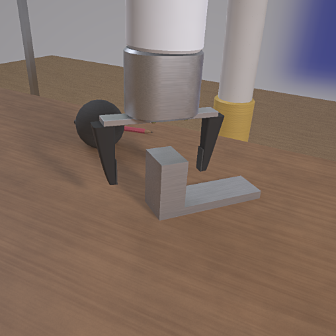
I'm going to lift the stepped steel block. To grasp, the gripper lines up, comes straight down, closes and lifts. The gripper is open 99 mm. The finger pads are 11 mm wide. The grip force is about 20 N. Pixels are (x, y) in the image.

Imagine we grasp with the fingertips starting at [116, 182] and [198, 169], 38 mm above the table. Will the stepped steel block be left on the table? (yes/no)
no
